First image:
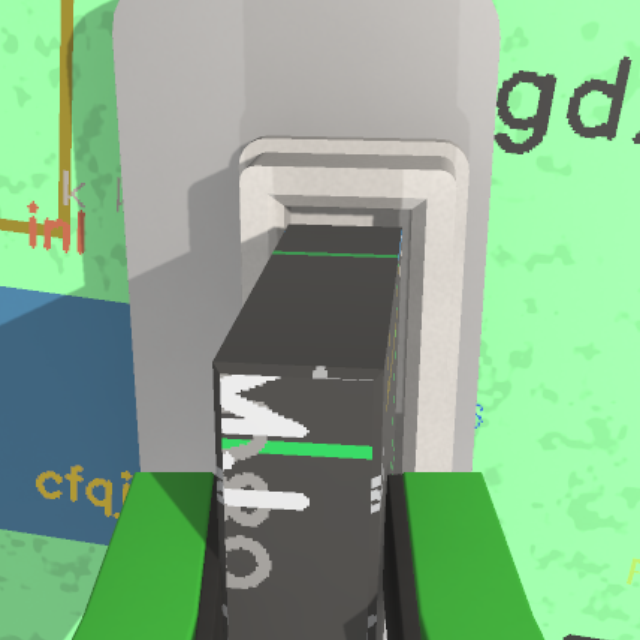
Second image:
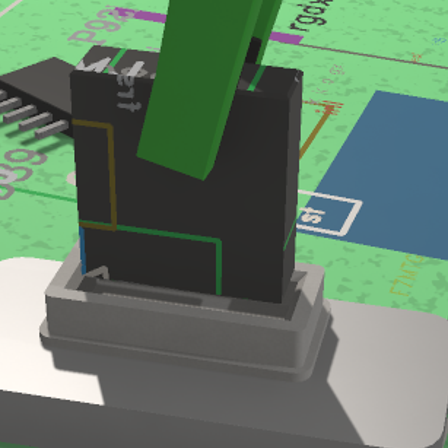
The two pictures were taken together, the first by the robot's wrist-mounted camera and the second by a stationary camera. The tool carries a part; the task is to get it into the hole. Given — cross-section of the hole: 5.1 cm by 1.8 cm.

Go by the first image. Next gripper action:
It's lined up and straight, so push it straight in.
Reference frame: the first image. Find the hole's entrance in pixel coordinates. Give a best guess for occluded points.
(343, 381)
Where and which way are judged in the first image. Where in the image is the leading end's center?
(343, 387)
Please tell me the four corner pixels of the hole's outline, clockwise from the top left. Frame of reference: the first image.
(281, 208), (411, 212), (399, 536), (284, 529)
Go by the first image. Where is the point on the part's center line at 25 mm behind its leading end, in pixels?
(326, 466)
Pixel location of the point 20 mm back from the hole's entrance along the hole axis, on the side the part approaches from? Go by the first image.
(330, 440)
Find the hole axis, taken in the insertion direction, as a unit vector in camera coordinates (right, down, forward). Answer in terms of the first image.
[0.12, -0.36, 0.93]
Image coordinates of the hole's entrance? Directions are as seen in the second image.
(187, 280)
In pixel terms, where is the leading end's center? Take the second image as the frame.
(189, 275)
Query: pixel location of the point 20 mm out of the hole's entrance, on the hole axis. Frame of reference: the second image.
(187, 208)
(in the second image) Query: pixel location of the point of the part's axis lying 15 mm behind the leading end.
(188, 221)
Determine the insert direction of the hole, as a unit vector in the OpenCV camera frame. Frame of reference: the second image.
[-0.05, 0.82, 0.56]
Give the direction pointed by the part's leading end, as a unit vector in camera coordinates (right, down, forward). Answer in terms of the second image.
[-0.05, 0.82, 0.56]
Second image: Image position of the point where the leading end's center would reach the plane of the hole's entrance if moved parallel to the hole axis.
(189, 280)
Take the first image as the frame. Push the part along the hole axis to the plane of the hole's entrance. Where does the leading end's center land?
(344, 383)
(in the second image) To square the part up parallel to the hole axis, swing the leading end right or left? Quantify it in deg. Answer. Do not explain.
0 degrees
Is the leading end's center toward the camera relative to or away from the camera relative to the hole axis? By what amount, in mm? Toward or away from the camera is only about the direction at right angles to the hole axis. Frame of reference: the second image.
0 mm
